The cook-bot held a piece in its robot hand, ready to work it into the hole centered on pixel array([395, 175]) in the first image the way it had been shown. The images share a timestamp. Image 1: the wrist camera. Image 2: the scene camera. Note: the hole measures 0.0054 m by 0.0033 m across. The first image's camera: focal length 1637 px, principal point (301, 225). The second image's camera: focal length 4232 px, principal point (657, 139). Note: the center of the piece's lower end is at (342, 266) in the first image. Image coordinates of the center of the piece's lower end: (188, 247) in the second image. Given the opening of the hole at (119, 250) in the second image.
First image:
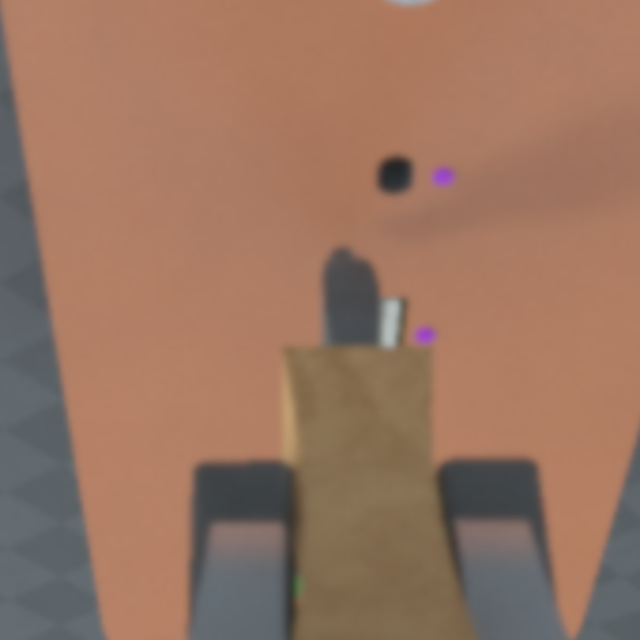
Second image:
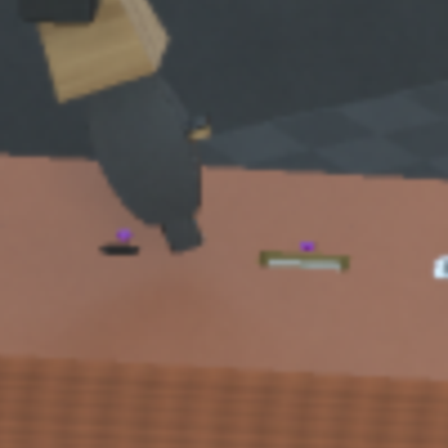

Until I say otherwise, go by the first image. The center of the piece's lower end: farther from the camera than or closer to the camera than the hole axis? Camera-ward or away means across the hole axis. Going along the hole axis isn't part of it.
Farther
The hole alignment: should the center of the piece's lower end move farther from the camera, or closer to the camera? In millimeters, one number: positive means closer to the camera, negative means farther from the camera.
9.4
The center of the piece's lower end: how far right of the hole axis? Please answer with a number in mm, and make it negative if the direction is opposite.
-5.7
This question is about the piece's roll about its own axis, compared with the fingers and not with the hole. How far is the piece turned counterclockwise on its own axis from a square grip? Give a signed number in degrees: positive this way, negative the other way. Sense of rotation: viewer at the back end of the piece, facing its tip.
-0.1
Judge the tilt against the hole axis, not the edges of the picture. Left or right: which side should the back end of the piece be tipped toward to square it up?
Left
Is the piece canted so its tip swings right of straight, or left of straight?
Left
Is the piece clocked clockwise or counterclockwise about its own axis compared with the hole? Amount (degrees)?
0.0°
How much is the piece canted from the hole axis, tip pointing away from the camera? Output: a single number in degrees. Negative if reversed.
21.9
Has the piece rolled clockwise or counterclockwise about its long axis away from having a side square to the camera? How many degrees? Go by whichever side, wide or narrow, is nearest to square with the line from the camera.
5.5° clockwise
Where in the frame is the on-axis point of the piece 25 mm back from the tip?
(354, 404)
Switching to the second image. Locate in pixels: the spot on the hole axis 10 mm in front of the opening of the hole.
(120, 181)
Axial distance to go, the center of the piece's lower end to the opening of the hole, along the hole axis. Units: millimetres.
3.2 mm
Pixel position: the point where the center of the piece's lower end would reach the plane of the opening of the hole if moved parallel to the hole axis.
(187, 268)
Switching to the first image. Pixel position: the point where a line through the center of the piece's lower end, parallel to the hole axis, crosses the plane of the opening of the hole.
(341, 242)
